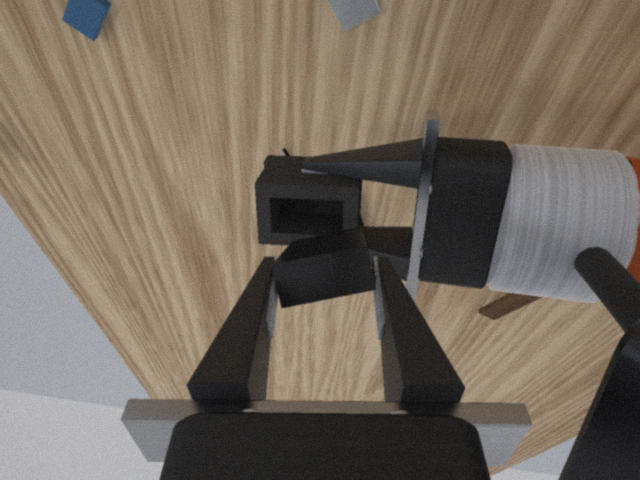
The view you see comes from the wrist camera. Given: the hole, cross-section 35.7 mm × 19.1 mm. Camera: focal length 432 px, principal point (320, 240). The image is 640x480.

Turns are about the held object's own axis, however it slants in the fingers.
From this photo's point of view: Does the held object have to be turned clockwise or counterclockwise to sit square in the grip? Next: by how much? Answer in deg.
clockwise, 13°
